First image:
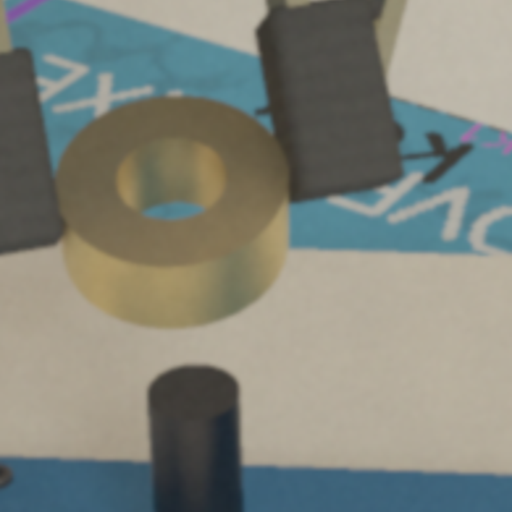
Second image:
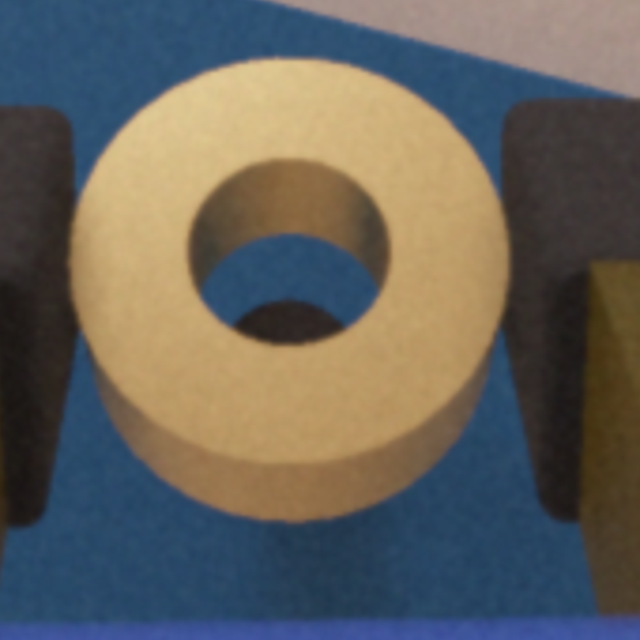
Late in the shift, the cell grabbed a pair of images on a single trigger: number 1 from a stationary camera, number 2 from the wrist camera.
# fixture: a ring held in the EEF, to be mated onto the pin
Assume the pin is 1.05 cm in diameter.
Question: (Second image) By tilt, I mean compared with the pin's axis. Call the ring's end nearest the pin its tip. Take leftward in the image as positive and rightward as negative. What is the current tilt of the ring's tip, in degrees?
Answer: 2.9°
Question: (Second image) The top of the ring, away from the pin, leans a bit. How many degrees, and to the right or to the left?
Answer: 2.9° to the right
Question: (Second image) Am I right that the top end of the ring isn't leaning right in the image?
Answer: No
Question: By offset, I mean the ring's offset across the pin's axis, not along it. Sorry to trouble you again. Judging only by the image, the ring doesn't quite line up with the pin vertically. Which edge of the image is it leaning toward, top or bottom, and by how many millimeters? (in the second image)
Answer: Top, 1.4 mm
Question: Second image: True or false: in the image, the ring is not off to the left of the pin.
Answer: True
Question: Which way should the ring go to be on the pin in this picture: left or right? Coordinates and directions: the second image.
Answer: left
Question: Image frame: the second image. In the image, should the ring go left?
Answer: Yes
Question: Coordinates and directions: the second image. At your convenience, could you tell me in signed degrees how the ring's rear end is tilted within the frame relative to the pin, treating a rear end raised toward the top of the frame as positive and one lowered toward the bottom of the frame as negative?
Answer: +15.9°
